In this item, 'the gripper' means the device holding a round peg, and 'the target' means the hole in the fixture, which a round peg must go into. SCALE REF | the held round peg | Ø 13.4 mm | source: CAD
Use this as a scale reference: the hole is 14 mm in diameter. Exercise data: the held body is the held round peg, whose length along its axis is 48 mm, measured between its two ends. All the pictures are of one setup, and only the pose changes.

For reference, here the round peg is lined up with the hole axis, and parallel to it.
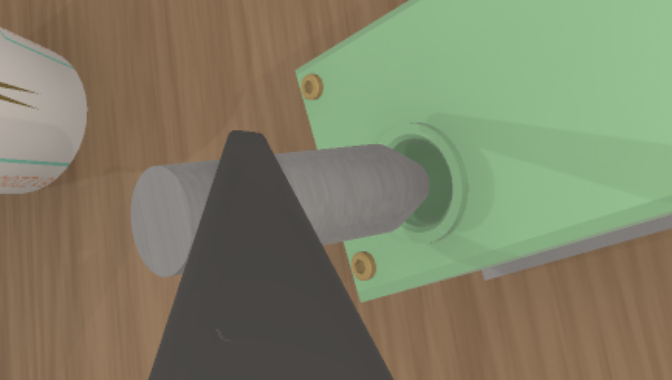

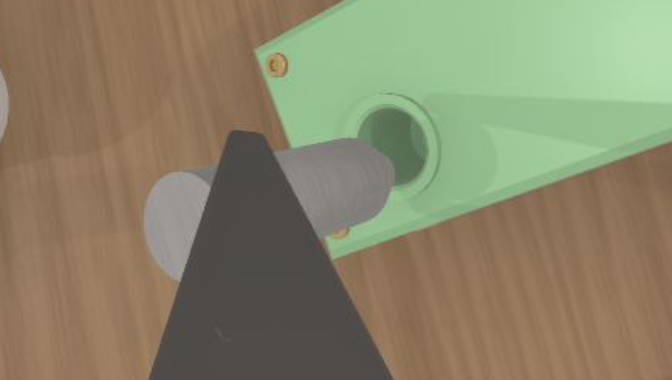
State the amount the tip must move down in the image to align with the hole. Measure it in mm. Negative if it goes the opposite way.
-3.5
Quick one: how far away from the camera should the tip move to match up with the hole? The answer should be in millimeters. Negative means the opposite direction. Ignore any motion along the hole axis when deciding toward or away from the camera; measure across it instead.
2.3
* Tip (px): (377,173)
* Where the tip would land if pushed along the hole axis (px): (405,163)

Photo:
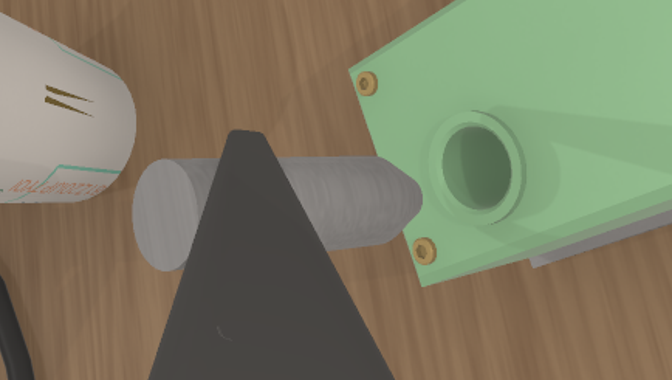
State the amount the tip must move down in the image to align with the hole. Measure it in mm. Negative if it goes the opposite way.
-3.0
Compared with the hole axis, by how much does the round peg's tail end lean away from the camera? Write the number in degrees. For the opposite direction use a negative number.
-3
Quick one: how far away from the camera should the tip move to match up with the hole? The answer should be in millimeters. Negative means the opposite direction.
-3.7
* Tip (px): (405,197)
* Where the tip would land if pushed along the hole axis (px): (458,188)

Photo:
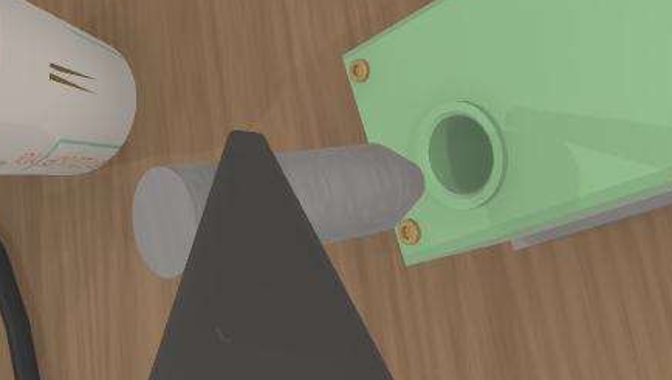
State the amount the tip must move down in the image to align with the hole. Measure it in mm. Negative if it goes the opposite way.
-3.3
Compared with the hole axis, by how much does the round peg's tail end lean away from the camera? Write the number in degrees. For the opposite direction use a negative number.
-2
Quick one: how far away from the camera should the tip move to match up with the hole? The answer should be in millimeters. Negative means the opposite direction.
2.9
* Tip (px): (408,181)
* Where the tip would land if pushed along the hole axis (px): (473,172)

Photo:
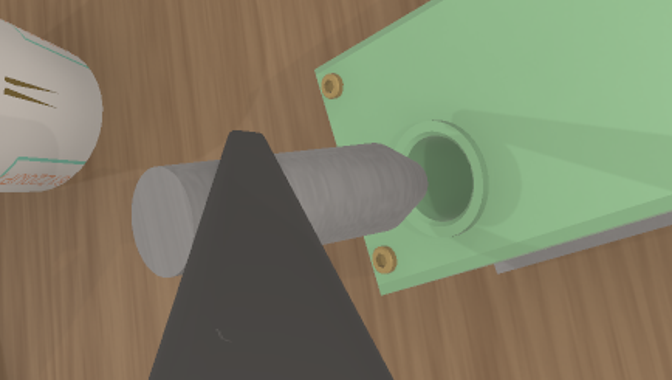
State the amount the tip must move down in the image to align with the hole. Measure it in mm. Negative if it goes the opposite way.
0.2
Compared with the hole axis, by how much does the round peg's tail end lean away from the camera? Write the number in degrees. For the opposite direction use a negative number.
0
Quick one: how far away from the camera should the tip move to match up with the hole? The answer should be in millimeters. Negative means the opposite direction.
0.1
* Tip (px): (411,181)
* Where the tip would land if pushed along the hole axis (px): (434,177)

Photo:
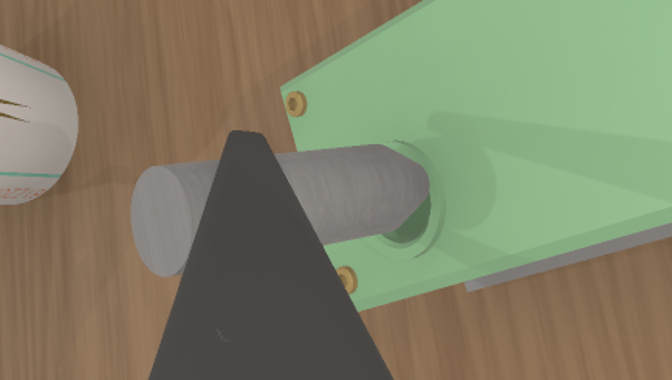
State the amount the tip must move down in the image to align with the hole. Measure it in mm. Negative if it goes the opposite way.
2.2
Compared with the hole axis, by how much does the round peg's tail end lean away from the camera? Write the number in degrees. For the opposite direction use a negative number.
0
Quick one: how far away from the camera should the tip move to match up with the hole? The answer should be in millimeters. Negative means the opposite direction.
4.9
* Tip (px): (412,183)
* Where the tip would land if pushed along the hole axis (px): (413,182)
